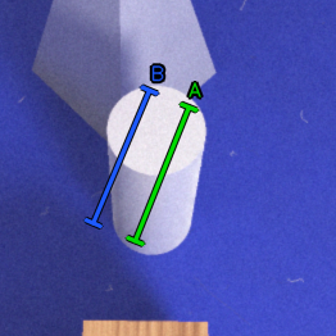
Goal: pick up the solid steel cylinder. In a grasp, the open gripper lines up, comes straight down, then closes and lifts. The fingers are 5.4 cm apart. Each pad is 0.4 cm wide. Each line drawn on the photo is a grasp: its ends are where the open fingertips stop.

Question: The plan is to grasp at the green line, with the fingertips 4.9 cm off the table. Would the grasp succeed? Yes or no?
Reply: Yes
